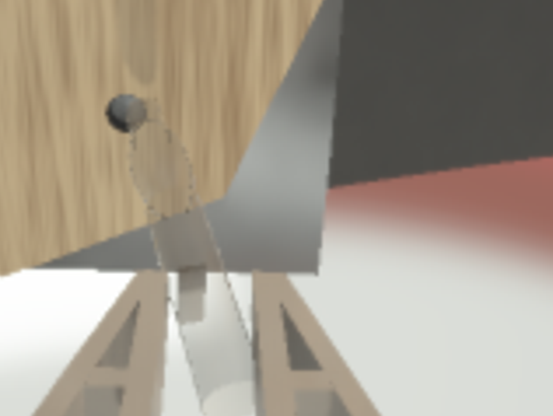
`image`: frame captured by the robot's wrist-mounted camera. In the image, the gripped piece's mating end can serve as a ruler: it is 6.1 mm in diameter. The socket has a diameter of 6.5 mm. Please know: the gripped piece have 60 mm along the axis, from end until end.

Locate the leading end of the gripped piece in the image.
(142, 111)
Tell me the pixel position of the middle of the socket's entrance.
(126, 113)
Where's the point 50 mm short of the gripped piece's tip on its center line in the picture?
(215, 339)
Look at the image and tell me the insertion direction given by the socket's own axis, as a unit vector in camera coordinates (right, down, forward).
[0.00, -0.60, 0.80]
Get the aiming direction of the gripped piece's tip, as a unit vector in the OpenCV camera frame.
[-0.25, -0.77, 0.58]
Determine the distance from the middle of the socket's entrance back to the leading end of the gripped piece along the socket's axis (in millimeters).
3 mm
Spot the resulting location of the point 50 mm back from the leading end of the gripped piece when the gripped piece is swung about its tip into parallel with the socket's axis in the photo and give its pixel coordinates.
(105, 261)
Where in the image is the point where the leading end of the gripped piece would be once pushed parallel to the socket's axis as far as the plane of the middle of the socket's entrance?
(144, 106)
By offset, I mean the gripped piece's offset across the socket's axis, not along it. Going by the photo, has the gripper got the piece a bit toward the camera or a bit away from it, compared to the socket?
A bit toward the camera, 2 mm.
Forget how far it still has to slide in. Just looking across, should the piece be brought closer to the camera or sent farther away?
farther away
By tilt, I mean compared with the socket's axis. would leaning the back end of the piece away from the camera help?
no
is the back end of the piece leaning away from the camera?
yes
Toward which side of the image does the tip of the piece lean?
Left
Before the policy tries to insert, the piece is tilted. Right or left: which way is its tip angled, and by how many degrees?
Left, 18 degrees
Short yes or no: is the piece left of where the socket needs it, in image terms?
No
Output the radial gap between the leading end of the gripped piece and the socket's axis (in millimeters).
3 mm
